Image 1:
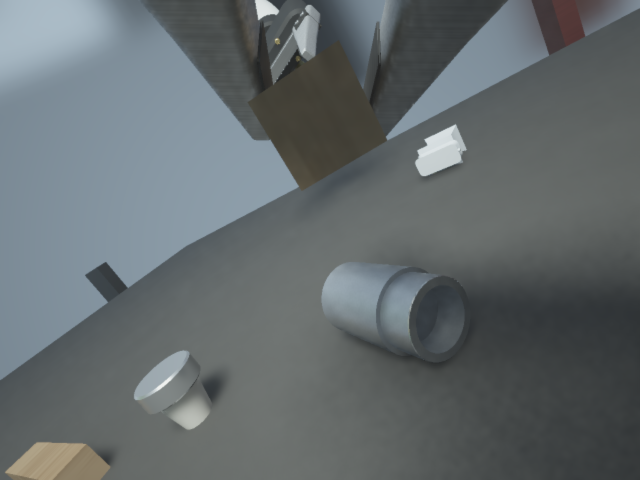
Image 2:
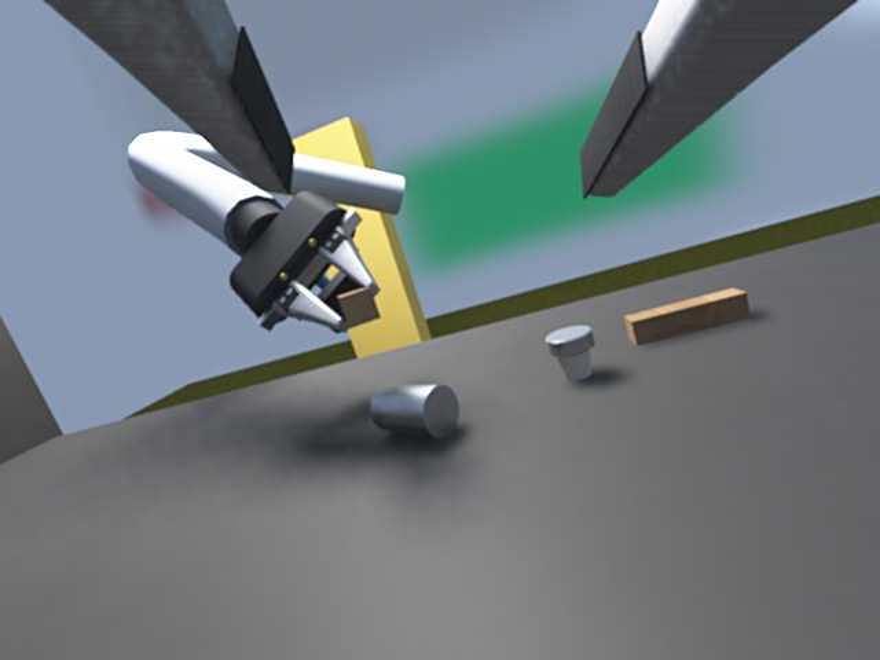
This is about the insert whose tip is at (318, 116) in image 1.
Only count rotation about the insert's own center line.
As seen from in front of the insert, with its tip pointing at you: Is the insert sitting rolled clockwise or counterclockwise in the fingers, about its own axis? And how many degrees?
32° clockwise
